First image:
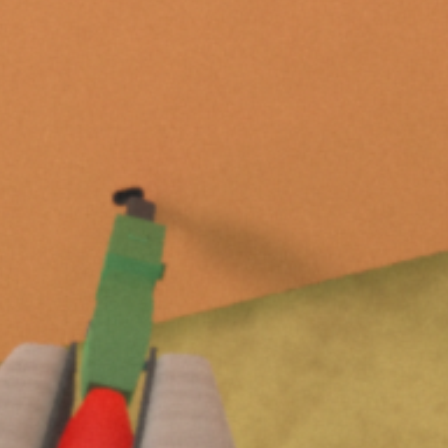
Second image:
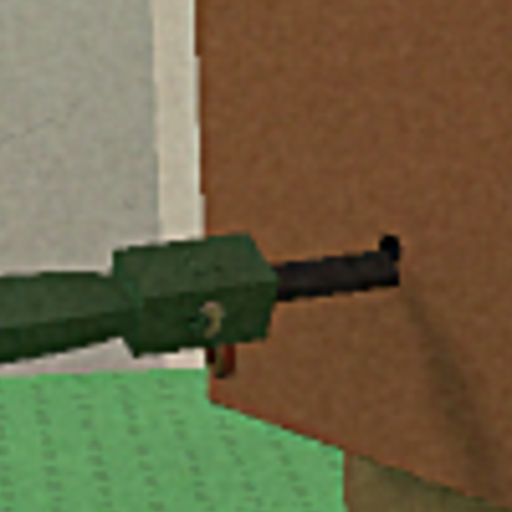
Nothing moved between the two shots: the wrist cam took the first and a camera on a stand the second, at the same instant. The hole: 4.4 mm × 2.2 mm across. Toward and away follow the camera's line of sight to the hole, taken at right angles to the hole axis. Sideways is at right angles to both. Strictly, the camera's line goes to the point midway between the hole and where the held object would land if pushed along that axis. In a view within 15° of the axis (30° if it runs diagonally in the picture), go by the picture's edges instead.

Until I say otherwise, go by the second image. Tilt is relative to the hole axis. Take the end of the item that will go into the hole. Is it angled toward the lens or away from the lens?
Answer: Away from the lens

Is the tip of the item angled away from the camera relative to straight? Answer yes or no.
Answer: yes

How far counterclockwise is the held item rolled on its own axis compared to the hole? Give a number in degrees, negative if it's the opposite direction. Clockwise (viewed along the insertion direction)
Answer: -31.6

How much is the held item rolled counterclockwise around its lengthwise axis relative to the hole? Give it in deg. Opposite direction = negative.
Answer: -31.6

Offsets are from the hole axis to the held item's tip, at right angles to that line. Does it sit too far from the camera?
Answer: No.

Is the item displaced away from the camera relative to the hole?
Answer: No

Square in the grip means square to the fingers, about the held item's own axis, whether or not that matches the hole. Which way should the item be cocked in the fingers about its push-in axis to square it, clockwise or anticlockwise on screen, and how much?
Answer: anticlockwise, 11.6°

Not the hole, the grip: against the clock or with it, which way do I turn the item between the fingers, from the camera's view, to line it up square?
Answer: against

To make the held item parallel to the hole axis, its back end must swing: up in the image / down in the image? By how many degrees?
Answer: Up, 2.4°

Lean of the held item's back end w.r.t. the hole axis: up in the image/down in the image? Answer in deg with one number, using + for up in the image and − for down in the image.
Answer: -2.4
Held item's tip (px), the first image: (142, 204)
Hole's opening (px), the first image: (128, 196)
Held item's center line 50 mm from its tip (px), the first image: (105, 407)
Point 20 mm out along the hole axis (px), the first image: (104, 258)
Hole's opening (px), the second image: (390, 248)
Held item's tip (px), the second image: (390, 268)
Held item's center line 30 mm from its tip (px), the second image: (37, 314)
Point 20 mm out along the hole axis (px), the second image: (153, 268)
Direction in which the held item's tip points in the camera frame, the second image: [0.92, -0.13, 0.37]
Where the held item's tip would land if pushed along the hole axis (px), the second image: (398, 267)
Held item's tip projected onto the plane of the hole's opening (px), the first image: (142, 202)
